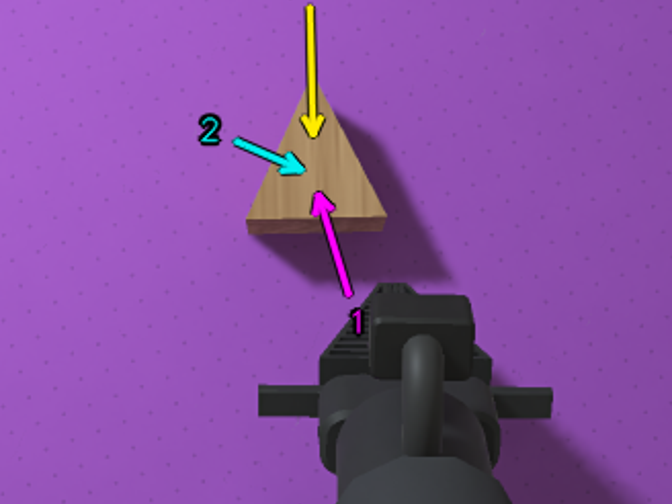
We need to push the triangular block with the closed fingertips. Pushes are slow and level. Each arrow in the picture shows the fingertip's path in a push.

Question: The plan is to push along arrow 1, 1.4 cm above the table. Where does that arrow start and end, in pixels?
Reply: From (348, 294) to (318, 195)

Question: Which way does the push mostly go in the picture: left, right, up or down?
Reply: up

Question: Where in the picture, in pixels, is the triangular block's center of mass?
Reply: (314, 178)

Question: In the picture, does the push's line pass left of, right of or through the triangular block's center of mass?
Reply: Through it

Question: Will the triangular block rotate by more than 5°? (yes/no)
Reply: no
